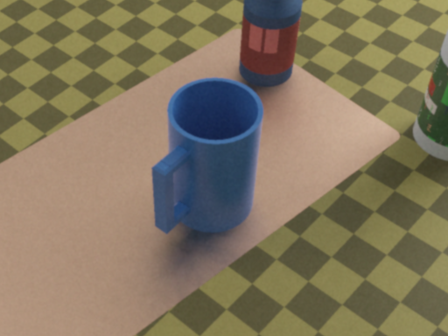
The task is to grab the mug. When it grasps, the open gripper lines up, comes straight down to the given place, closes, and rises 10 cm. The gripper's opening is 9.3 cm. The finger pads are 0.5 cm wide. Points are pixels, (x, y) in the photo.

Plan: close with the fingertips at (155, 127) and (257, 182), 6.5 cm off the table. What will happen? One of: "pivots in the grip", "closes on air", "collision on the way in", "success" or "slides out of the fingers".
success
